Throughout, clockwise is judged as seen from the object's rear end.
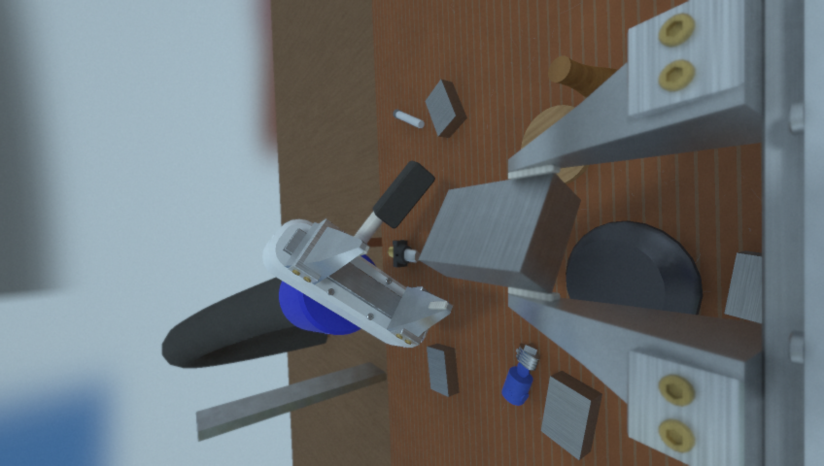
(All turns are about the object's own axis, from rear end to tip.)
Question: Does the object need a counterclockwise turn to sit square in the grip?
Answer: yes
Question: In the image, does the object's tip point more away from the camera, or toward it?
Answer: away
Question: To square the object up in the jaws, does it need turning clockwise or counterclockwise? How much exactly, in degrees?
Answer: counterclockwise, 28°
